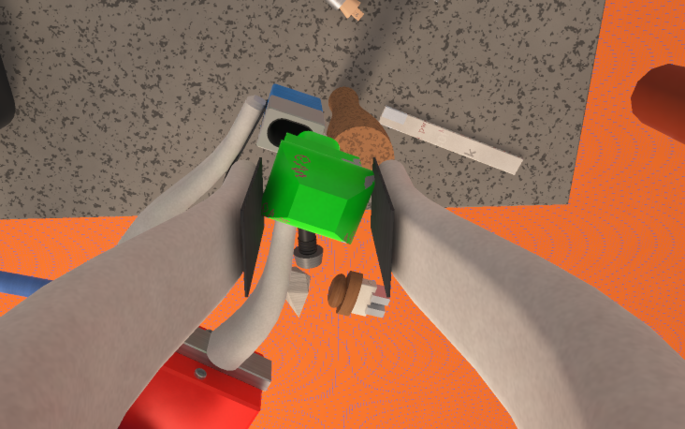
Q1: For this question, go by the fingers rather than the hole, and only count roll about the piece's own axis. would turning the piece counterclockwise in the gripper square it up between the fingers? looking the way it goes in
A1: yes
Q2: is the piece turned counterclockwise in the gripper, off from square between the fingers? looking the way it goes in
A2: no
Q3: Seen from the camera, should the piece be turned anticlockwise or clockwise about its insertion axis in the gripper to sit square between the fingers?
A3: Anticlockwise
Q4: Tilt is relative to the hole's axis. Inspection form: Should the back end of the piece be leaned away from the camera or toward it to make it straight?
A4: The back end should be leaned 2.0° away from the camera.
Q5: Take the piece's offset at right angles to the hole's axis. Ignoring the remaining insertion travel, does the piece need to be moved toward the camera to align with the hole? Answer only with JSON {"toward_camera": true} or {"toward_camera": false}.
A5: {"toward_camera": true}
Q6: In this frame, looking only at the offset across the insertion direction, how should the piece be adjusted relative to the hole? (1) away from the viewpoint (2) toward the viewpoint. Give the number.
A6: 2
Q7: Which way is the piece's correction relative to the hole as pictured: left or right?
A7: Left
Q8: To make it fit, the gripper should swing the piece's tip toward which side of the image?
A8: Left
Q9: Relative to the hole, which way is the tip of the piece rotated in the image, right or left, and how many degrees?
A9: Right, 1.9 degrees
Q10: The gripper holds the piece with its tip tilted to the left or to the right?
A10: The tip is tilted to the right.
